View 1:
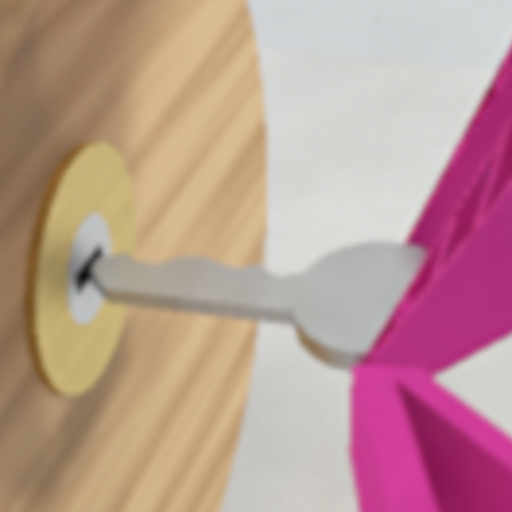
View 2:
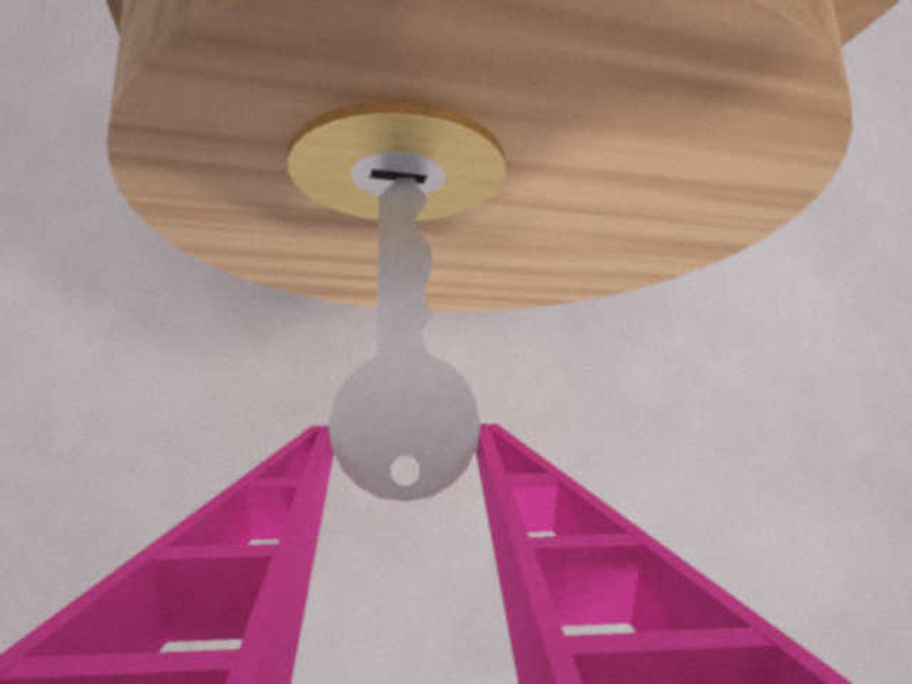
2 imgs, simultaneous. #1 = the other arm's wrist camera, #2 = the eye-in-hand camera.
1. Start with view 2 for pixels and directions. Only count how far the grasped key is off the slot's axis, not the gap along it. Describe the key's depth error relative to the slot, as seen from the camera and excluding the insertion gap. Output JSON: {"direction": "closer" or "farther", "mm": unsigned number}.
{"direction": "farther", "mm": 1.4}

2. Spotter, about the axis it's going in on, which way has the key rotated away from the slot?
Counterclockwise

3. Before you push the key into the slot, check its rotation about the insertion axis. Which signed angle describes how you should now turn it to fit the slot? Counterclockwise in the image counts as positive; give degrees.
-10°

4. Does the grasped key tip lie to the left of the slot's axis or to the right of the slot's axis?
right

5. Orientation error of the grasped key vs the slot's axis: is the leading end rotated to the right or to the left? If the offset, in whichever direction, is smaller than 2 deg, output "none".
none

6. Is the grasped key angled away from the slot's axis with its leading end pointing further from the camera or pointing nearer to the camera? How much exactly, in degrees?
0 deg
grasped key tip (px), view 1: (94, 272)
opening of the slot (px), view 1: (89, 268)
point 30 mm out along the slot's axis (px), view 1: (321, 296)
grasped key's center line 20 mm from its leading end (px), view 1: (247, 290)
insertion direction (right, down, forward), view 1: [-0.96, -0.09, 0.27]
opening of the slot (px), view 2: (398, 176)
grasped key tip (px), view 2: (405, 182)
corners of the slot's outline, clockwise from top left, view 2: (371, 168), (428, 174), (424, 184), (368, 178)
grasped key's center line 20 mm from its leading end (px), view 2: (405, 310)
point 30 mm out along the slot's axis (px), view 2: (398, 377)
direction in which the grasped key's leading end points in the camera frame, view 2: [-0.02, -0.97, 0.22]
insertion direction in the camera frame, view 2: [-0.02, -0.97, 0.22]
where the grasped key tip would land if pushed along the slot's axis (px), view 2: (405, 181)
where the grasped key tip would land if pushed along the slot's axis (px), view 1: (93, 272)
